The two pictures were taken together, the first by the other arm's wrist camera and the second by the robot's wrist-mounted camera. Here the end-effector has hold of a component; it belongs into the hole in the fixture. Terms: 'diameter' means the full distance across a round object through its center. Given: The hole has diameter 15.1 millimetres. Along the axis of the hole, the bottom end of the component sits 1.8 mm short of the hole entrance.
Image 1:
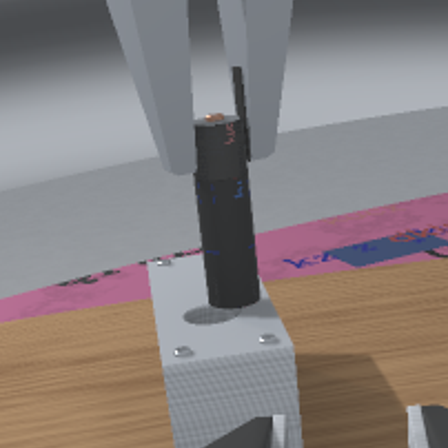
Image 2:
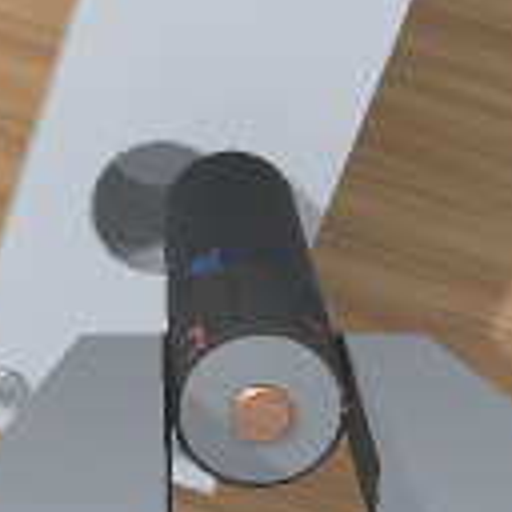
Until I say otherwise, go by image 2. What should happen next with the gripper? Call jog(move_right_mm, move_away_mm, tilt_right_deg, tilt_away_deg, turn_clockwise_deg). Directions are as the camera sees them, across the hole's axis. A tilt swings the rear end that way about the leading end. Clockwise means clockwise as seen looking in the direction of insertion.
jog(-7.2, -0.3, 0, 0, 0)
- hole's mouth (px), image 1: (212, 313)
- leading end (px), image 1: (234, 300)
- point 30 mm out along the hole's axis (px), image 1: (199, 206)
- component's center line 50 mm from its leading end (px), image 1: (215, 120)
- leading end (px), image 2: (229, 214)
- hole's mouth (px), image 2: (162, 212)
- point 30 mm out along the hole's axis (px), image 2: (165, 313)
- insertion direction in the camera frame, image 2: [0.00, -0.41, 0.91]
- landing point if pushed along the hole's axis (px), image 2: (228, 208)
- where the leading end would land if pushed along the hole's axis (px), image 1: (235, 306)
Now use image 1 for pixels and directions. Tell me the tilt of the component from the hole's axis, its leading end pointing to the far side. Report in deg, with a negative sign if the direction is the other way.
0
